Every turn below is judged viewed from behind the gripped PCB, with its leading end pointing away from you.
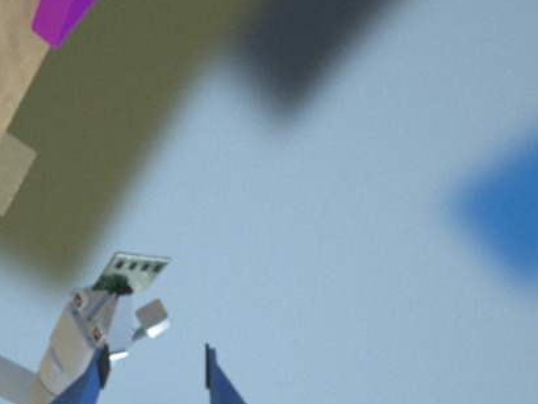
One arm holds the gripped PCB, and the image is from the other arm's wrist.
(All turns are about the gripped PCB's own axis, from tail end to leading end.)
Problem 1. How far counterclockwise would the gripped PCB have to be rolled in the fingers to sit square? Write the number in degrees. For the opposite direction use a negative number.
-6.5
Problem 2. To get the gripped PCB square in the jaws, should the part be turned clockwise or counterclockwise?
clockwise
